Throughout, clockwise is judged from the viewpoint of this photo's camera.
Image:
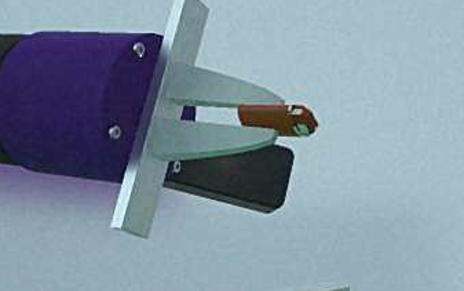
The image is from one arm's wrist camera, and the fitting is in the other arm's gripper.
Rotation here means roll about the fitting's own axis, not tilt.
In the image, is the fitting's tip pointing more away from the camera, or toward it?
toward
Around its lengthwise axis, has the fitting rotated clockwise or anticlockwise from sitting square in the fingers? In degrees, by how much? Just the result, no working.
27° clockwise
